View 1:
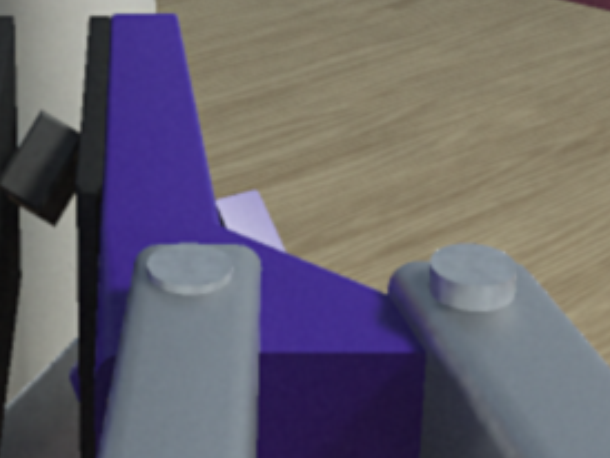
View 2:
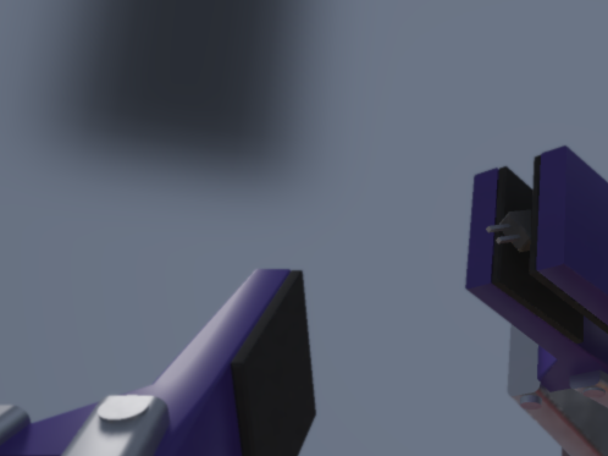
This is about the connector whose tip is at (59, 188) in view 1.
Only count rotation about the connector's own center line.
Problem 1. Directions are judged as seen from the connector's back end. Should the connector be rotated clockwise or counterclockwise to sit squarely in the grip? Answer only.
Counterclockwise
